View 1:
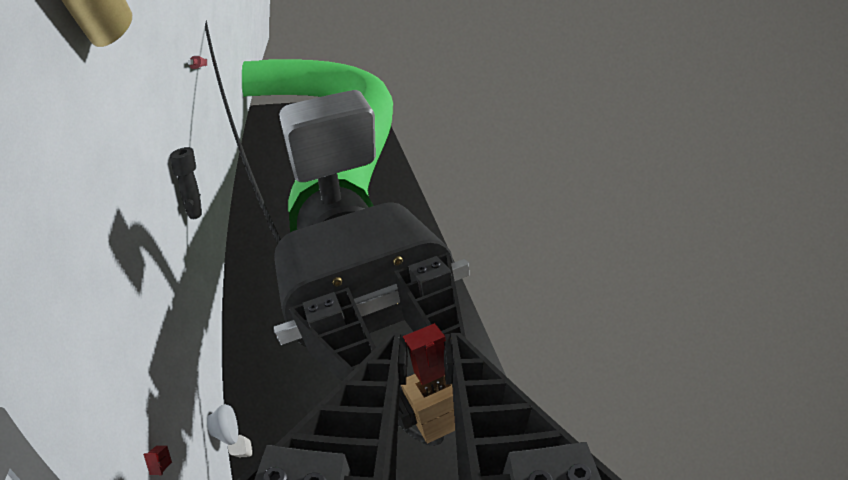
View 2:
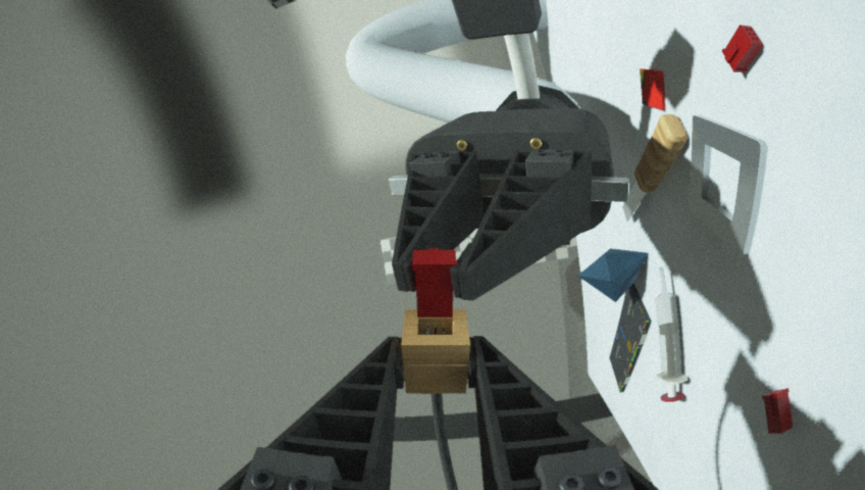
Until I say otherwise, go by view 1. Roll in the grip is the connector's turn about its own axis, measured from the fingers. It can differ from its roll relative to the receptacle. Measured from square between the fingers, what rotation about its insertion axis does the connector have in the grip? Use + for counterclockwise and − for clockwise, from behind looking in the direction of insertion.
24°

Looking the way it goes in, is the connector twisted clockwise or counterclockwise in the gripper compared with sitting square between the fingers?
It's twisted counterclockwise in the gripper.
